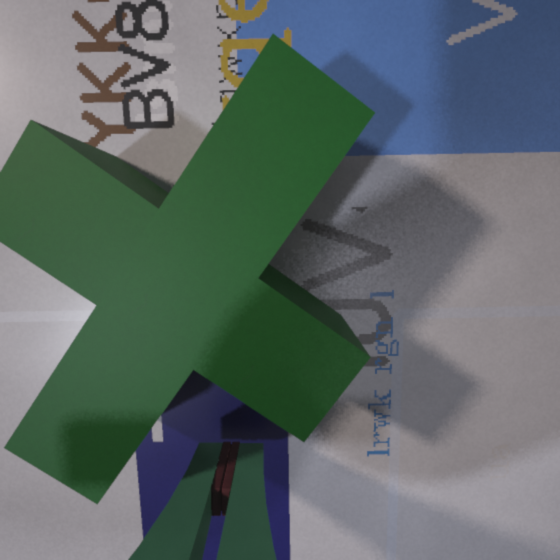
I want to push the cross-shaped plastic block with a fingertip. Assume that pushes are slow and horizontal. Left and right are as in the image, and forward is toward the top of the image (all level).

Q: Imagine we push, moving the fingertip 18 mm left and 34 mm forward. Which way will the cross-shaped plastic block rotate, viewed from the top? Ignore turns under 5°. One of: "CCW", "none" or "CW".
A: CW

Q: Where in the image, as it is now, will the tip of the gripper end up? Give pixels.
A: (142, 300)
